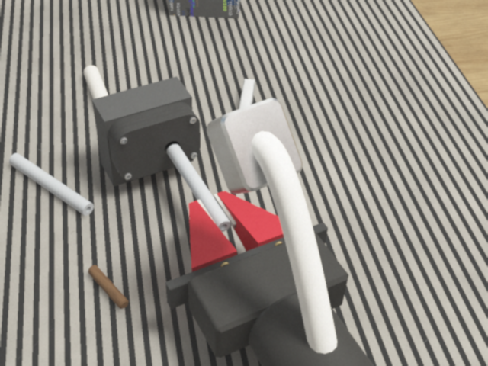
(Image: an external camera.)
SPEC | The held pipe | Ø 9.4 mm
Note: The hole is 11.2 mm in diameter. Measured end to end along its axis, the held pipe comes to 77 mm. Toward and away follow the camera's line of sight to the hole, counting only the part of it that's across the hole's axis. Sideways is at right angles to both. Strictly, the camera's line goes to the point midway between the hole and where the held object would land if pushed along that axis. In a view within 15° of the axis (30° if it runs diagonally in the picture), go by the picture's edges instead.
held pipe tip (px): (173, 149)
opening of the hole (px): (172, 147)
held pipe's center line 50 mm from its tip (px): (204, 197)
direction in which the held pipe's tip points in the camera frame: [-0.46, -0.63, 0.62]
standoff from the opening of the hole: 1.7 mm
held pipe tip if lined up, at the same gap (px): (173, 149)
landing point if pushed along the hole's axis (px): (172, 148)

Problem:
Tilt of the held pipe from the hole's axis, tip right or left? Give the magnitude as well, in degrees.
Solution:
0°
